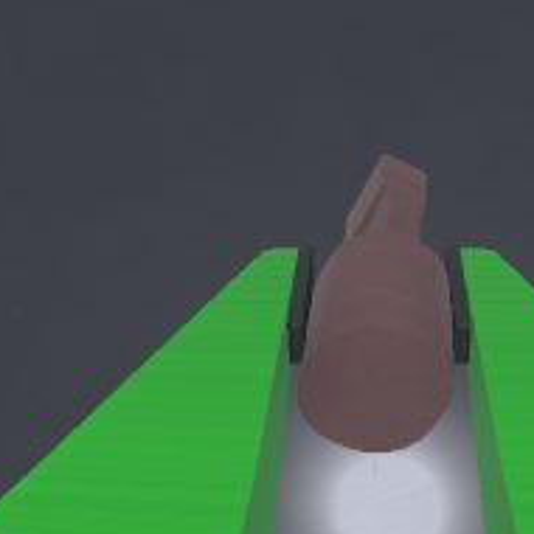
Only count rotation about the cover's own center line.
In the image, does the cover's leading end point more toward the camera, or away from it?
away

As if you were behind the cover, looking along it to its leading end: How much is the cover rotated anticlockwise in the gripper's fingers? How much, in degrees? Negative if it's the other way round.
-26

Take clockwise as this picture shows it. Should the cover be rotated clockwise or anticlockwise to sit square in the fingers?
anticlockwise
